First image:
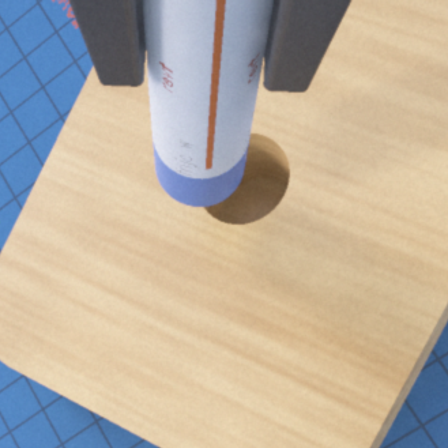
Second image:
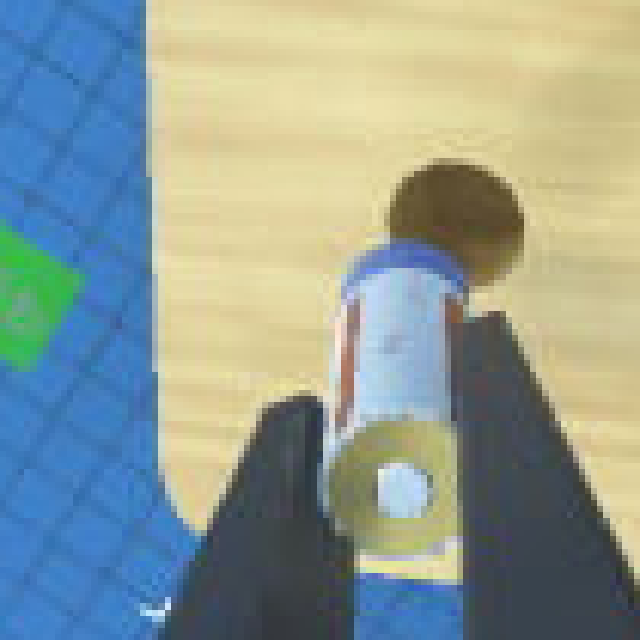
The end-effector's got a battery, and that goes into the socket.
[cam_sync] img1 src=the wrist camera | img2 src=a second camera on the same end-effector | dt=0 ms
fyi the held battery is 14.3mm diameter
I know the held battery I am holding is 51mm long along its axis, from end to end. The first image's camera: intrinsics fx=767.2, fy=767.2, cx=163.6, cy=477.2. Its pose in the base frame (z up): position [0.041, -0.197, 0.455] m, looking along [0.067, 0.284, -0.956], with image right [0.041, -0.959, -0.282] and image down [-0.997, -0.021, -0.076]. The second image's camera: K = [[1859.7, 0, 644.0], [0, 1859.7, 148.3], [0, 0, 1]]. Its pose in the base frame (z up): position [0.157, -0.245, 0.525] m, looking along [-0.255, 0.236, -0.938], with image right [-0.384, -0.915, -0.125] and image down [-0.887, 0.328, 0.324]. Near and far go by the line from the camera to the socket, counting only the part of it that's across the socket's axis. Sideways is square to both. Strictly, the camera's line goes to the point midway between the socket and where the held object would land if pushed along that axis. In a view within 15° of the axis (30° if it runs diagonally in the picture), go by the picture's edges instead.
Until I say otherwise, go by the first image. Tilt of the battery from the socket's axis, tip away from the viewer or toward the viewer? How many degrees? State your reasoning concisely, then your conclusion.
Tip at (199, 164)
30 mm back along its center line: (205, 49)
If it were straight, that would be at (141, 50)
The difference has a component of 26.7 px toward the viewer
At about 7.33 px/mm, that's 26.7 / 7.33 = 3.6 mm
Its rear end leans asin(3.6 / 30) = 7° that way, so its tip points away from the viewer
Answer: 7° away
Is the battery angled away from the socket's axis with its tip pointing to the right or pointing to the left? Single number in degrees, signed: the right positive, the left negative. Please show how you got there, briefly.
Tip at (199, 164)
30 mm back along its center line: (205, 49)
If it were straight, that would be at (141, 50)
The difference has a component of 58.6 px to the right
At about 8.51 px/mm, that's 58.6 / 8.51 = 6.9 mm
Its rear end leans asin(6.9 / 30) = 13° that way, so its tip points to the left
Answer: -13
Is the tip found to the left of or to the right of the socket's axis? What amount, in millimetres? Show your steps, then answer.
Tip at (199, 164), socket at (242, 178)
Gap along the axis ≈ 11.9 mm
Pushed straight in, it lands at (215, 196)
Its miss has a component of 31.7 px to the left
Scale that way ≈ 5.92 px/mm
Offset = 31.7 / 5.92 = 5.4 mm
Answer: 5.4 mm left
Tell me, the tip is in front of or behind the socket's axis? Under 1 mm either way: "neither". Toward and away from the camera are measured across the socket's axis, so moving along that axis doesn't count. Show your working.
The first image: tip at (199, 164), socket at (242, 178)
The second image: tip at (405, 300), socket at (456, 227)
Let g be the gap along the axis, d the offset away from the first image's camera, and s the offset to the right in the first image
s ≈ -5.4 mm
In the first image it looks 4.9 mm out along the axis: 0.46 g + 0.89 d + 0.04 s = 4.9
In the second image it looks 9.9 mm out along the axis: 0.42 g - 0.18 d - 0.89 s = 9.9
Solving: g = 11.9 mm, d = -0.4 mm
Answer: neither
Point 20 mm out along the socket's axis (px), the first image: (217, 118)
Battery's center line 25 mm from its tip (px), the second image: (404, 381)
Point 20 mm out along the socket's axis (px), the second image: (414, 295)
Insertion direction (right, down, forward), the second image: [0.13, -0.32, 0.94]
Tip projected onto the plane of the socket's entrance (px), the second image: (430, 260)
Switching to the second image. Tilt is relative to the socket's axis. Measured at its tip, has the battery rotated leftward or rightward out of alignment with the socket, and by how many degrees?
Leftward, 9°
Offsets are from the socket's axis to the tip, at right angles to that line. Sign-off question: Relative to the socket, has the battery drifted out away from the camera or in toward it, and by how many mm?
Out away from the camera, 5.3 mm
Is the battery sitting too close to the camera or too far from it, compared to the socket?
Too far
